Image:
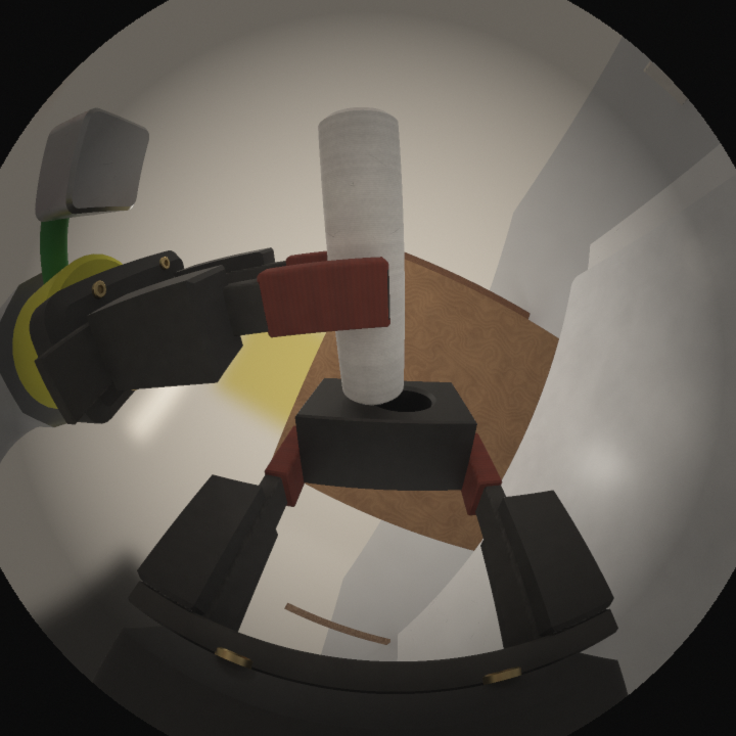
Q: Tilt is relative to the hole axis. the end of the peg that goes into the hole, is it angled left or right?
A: right
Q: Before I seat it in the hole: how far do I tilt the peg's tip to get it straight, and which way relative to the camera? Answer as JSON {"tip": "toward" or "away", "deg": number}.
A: {"tip": "toward", "deg": 15}
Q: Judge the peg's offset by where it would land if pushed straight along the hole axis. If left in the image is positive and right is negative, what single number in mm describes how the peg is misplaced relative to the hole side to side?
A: +10 mm
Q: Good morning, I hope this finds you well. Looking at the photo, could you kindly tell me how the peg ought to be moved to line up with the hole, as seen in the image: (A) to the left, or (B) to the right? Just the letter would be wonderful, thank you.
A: B
